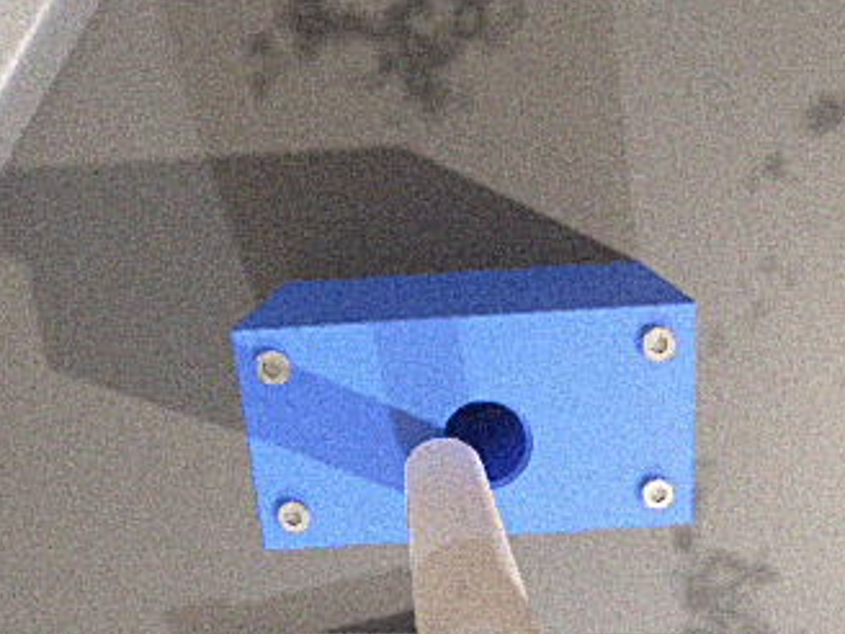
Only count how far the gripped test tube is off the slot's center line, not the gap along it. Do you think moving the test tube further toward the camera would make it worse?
No
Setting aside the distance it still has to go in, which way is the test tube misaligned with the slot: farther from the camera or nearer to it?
Farther
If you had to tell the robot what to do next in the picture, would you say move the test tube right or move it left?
I'd say move it right.
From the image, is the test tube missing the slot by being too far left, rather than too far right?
Yes
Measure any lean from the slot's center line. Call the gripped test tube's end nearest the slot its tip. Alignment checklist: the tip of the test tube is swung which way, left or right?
left
